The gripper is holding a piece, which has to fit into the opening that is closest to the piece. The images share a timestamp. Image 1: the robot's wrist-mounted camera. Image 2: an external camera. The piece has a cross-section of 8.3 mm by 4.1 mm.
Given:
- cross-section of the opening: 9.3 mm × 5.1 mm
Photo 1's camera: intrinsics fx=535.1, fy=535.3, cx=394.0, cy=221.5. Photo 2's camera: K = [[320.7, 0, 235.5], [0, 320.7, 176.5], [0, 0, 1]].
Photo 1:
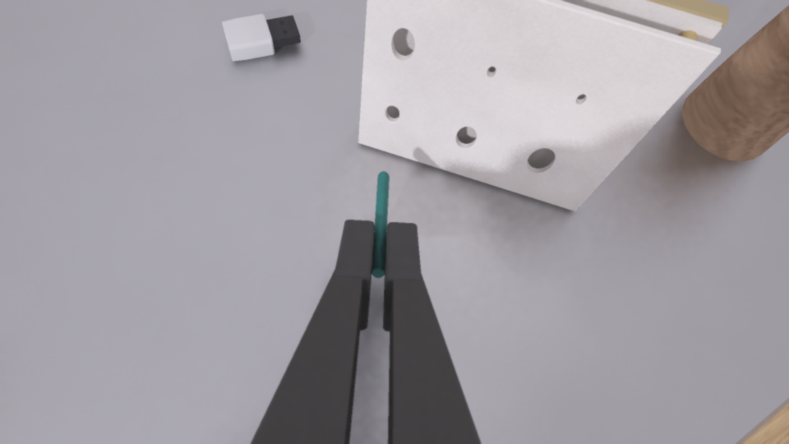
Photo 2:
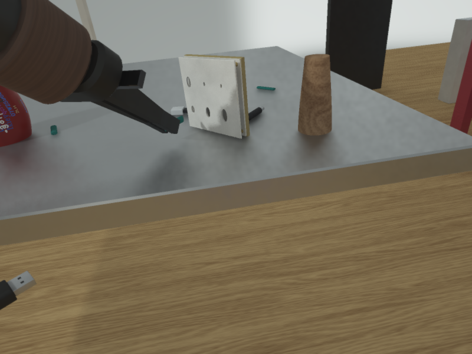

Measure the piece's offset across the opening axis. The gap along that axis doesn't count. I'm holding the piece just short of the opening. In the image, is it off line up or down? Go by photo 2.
down
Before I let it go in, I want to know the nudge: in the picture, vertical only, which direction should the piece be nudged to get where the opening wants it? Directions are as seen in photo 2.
Up
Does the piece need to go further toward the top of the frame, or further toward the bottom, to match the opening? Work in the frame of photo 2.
Further toward the top
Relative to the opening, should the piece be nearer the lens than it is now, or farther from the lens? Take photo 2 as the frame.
Farther
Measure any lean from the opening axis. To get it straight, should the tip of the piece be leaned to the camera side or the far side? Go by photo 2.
Lean it 15° to the camera side.
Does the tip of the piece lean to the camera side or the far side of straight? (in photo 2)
It leans to the far side, by 15°.
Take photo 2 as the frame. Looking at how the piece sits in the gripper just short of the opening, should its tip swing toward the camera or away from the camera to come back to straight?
Its tip should swing 15° toward the camera.
